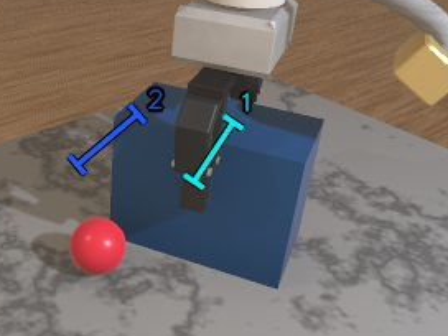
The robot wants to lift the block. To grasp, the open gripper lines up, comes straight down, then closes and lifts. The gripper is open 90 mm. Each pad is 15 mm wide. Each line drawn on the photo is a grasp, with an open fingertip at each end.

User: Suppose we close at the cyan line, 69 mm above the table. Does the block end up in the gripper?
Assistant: Yes.
